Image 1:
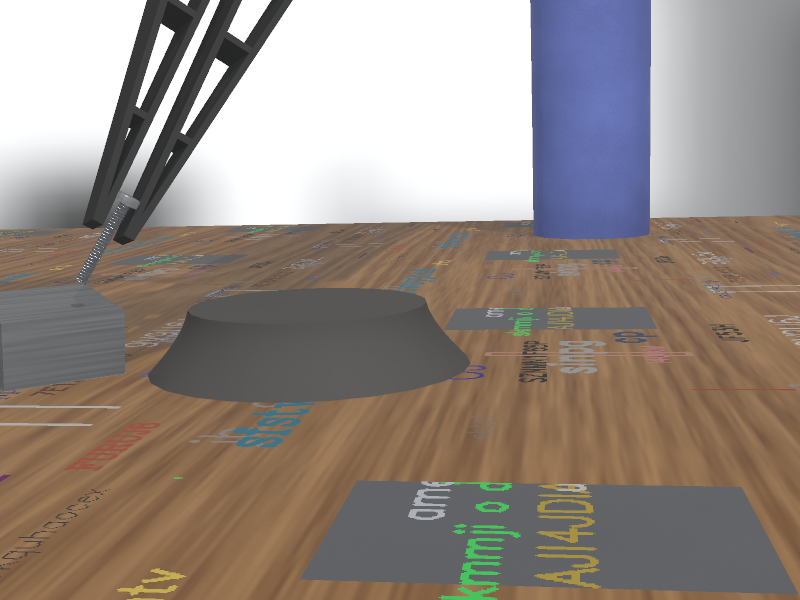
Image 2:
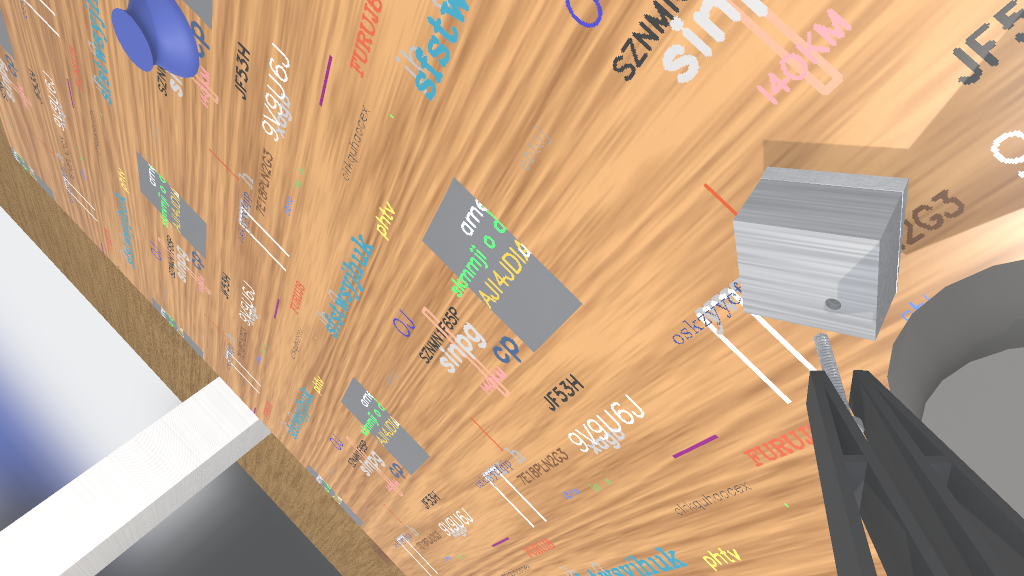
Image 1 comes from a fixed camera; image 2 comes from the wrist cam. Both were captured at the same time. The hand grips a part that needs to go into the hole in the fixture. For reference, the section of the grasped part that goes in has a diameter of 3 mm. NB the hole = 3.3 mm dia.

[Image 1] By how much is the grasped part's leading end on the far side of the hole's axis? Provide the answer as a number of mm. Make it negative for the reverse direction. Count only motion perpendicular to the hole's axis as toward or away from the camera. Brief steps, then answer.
Image 1: tip at (80, 282), hole at (77, 304)
Image 2: tip at (820, 337), hole at (833, 304)
Let g be the gap along the axis, d the offset away from image 1's camera, and s the offset to the right in image 1
s ≈ 0.7 mm
In image 1 it looks 5.4 mm out along the axis: 0.96 g + 0.27 d = 5.4
In image 2 it looks 7.4 mm out along the axis: 0.72 g - 0.69 d + 0.01 s = 7.4
Solving: g = 6.7 mm, d = -3.7 mm
=> -3.7
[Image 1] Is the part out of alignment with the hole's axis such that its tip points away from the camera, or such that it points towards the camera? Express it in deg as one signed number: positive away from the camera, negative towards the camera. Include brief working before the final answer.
If it were straight, the part would be seen about 76° from end-on
It's seen about 81° from end-on
Its tail end leans 81 - 76 = 5° away from the camera, so its tip points towards the camera
=> -5
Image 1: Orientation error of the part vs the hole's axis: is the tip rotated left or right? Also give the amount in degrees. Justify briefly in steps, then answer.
Tip at (80, 282)
20 mm back along its center line: (122, 208)
If it were straight, that would be at (78, 198)
The difference has a component of 43.8 px right
At about 4.43 px/mm, that's 43.8 / 4.43 = 9.9 mm
Its tail end leans asin(9.9 / 20) = 30° that way, so its tip points left
=> Left, 30°
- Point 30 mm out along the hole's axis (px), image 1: (74, 181)
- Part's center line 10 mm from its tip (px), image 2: (831, 375)
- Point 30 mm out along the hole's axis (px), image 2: (782, 407)
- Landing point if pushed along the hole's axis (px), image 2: (830, 316)
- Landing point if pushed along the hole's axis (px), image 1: (80, 309)
